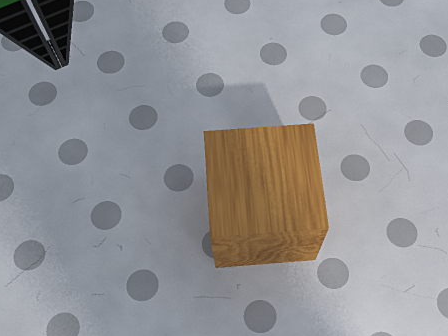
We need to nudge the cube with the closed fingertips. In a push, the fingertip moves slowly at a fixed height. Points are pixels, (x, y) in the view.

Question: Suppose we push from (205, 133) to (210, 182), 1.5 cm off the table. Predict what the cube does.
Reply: It slides, and turns counterclockwise by about 30° (seen from above).
